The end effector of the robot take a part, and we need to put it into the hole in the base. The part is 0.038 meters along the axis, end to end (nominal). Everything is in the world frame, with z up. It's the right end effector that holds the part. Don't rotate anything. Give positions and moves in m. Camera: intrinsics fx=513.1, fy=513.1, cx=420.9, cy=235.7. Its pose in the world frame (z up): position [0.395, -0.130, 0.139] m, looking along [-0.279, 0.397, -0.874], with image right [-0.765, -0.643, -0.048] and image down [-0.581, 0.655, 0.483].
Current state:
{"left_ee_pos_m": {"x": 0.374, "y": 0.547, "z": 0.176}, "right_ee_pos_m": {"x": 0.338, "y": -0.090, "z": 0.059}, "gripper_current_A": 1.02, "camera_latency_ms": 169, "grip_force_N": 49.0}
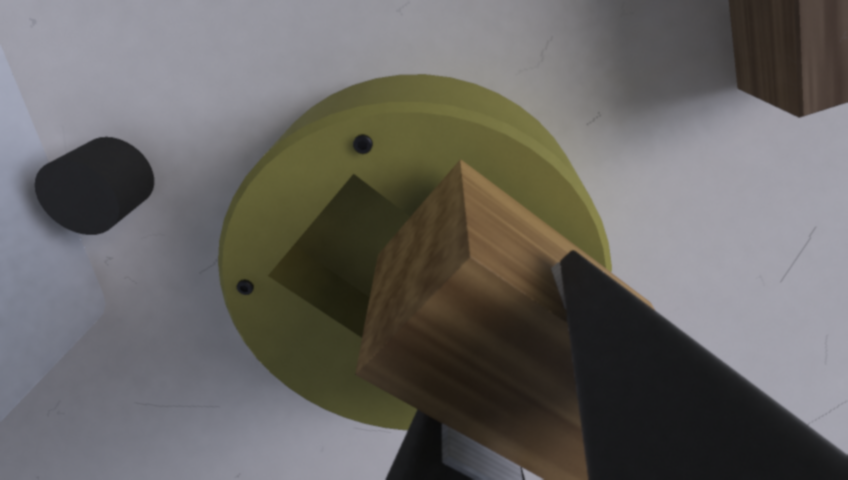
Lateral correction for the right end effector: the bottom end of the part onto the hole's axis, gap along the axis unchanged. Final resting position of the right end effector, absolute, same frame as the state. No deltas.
{"x": 0.349, "y": -0.065, "z": 0.059}
